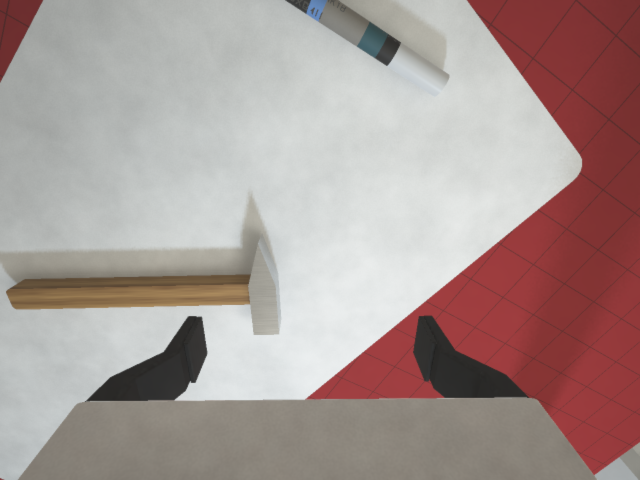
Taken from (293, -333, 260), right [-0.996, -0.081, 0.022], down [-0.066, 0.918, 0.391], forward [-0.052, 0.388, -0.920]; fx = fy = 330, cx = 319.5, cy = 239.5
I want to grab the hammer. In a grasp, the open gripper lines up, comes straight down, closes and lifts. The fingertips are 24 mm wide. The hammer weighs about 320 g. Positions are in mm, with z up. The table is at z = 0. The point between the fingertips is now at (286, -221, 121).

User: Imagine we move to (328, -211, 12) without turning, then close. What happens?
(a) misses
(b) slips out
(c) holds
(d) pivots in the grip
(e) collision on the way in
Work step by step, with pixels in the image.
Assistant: Open fingertips: (192, 255) and (325, 255)
Their height above the table: 12 mm
Way in: clear.
The fingers overlap it by 11 mm from their tips.
Width at the pads: 15 mm
Once gripped, the pads press on it about 15° from head-on.
Weight: about 320 g
Center of mass: (247, 293), 39 mm horizontally from the middle of where it's gripped
The pads can hold that.
Answer: c

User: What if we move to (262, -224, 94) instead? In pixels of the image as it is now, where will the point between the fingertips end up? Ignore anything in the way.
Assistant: (352, 302)

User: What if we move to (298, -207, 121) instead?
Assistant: (287, 354)

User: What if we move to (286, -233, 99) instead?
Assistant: (312, 291)

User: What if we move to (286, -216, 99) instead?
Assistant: (310, 317)
